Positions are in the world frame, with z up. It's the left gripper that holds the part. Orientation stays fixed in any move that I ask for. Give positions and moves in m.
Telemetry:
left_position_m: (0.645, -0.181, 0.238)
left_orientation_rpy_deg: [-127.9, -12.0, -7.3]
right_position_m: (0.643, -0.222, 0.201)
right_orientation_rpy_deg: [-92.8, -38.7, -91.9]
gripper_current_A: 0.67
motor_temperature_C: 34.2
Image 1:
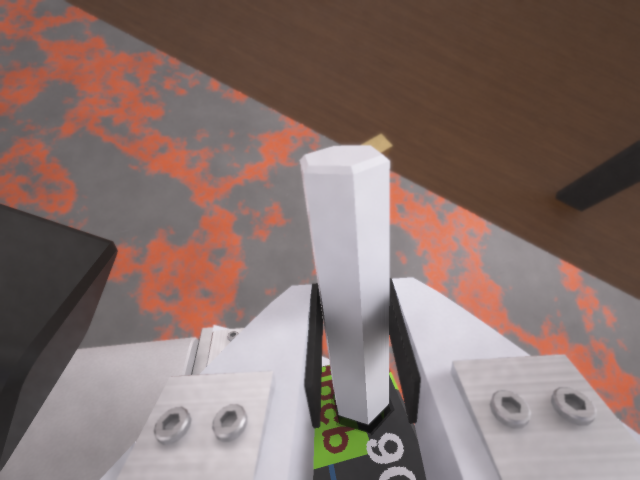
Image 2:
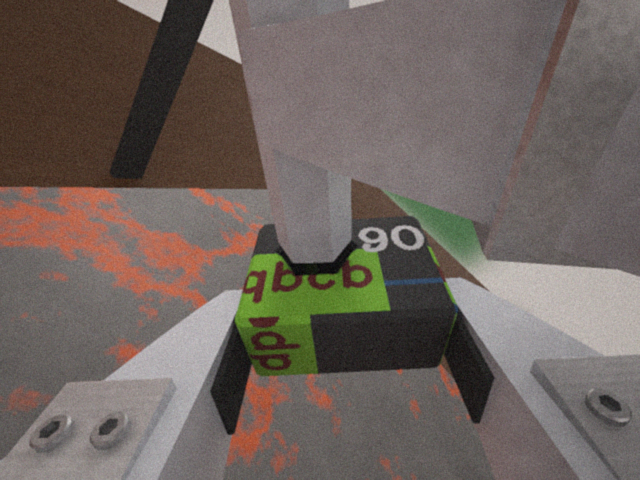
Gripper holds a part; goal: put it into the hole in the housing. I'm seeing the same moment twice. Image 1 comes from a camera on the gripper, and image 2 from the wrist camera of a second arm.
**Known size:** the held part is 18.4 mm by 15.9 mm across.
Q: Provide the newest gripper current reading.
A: 0.67 A

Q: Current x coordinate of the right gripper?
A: 0.643

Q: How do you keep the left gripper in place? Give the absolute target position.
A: (0.645, -0.181, 0.238)
